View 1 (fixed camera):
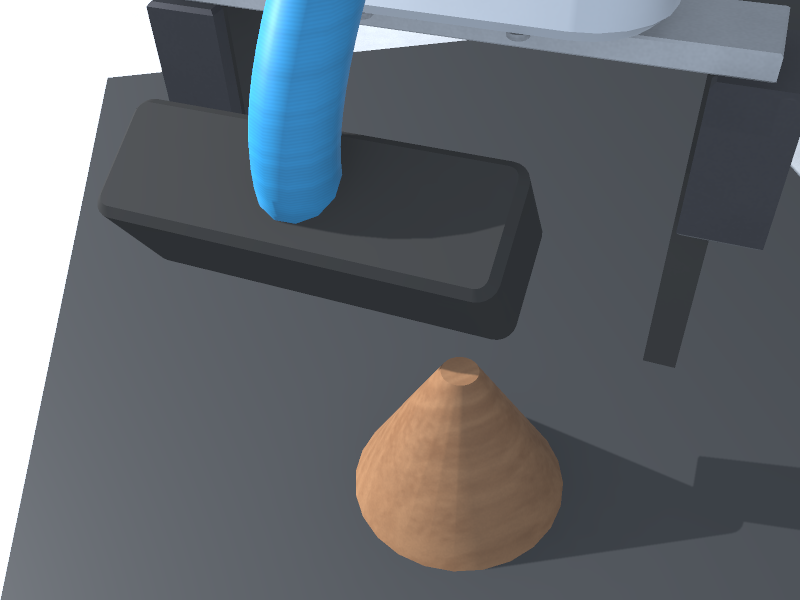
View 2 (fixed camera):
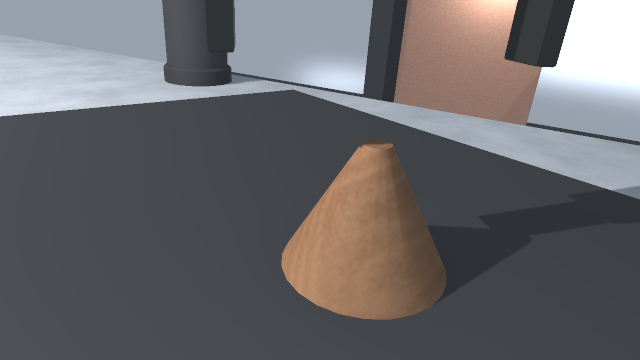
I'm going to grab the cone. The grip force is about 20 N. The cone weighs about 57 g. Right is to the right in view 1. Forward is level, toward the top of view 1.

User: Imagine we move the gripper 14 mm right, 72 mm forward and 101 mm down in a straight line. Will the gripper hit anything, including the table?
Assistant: Yes
